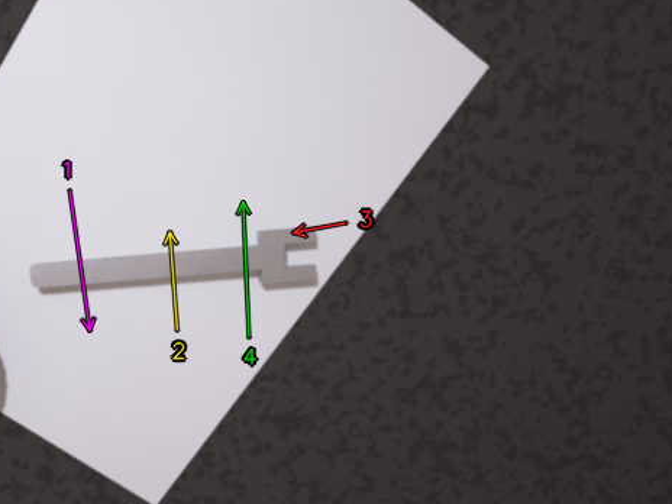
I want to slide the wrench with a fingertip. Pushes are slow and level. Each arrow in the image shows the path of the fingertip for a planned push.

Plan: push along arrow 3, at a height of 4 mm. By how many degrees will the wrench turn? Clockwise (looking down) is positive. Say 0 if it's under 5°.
0
